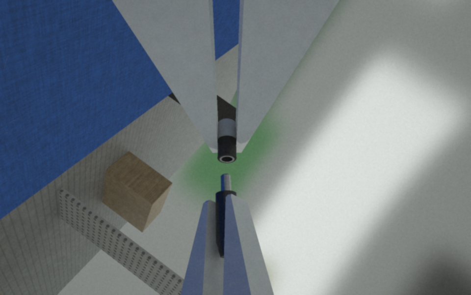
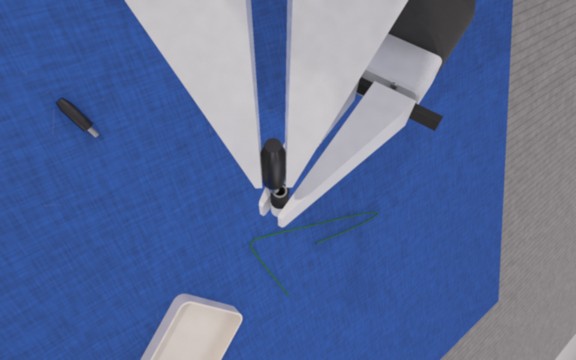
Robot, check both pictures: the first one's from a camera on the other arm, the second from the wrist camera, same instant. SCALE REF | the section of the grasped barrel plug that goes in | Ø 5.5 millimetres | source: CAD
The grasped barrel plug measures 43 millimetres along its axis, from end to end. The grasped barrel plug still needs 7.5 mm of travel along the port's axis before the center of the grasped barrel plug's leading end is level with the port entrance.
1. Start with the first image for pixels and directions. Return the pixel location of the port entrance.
(227, 159)
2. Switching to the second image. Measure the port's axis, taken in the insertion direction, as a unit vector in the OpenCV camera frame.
[-0.02, 0.49, 0.87]
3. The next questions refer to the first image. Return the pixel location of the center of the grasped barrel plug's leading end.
(225, 174)
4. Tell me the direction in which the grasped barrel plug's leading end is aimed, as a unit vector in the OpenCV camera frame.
[-0.04, -0.88, 0.47]
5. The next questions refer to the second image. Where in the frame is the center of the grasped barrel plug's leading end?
(273, 189)
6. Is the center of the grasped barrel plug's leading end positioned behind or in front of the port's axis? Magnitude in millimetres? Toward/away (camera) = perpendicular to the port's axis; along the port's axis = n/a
2.9 mm in front
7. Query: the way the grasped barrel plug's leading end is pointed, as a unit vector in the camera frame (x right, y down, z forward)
[-0.02, 0.46, 0.89]
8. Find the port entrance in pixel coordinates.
(279, 191)
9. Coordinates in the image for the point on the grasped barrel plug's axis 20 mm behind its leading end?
(273, 171)
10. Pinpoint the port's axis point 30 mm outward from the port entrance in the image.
(279, 161)
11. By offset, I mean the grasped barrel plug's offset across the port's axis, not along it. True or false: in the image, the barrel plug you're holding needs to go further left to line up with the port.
False
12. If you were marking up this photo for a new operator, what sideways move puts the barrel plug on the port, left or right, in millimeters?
Right, 3.1 mm
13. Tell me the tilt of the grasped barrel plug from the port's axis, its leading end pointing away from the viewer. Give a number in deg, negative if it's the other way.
2
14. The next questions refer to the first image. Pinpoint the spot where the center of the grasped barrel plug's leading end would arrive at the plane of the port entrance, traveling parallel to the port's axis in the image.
(225, 162)
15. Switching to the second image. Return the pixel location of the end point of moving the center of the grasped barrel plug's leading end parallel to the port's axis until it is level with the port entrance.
(274, 195)
